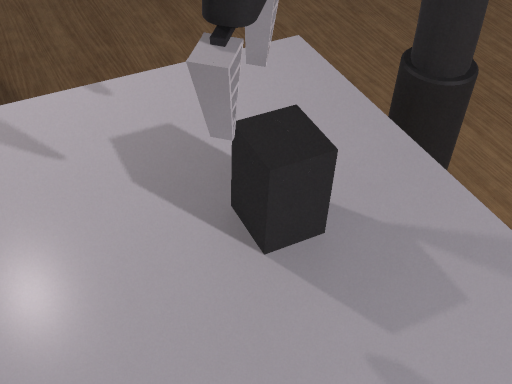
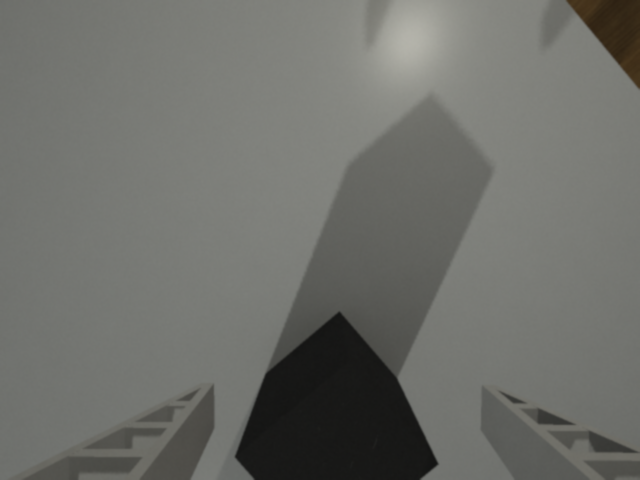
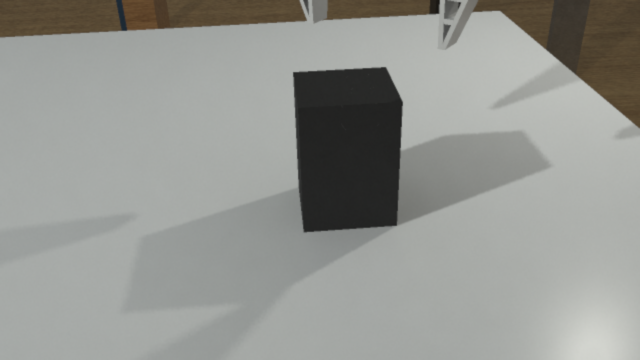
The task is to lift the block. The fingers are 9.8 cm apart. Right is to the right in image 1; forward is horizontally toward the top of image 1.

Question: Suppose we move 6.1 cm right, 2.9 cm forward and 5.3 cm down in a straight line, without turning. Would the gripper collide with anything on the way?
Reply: Yes.
